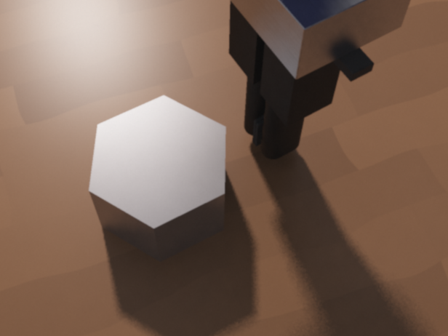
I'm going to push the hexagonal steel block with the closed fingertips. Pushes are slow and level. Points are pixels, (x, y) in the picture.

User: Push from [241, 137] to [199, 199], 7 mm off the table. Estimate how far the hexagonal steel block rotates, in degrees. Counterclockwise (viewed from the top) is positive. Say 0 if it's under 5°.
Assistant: -32

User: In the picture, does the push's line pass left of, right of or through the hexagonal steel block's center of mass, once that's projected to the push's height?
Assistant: Right of it

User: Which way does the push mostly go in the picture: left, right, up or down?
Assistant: down
